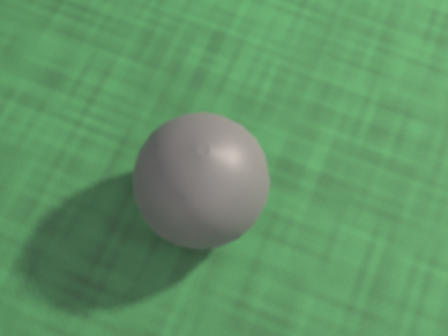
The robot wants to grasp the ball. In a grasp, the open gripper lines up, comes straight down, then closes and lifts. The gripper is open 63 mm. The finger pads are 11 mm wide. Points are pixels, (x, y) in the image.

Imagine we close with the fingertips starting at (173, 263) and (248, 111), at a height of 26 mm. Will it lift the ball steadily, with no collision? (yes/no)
yes
